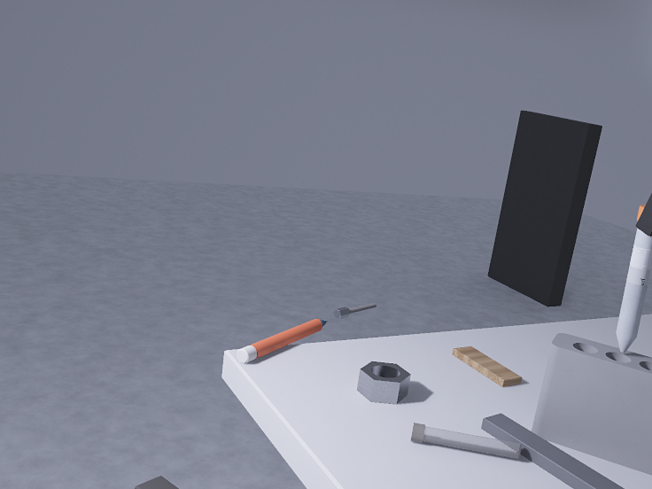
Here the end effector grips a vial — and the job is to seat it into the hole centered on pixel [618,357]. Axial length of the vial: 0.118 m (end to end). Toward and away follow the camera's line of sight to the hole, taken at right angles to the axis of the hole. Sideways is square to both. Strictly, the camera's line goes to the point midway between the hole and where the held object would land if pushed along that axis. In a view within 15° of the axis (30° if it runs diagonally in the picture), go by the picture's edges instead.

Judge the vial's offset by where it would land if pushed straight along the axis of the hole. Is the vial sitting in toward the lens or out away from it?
out

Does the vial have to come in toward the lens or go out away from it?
in

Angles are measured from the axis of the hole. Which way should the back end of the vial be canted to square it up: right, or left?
It should be canted right.

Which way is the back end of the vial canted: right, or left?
It's canted left.

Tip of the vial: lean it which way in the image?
Left

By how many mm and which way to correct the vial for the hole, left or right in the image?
2 mm left

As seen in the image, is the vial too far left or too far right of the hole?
Too far right

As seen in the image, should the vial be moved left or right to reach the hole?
Left
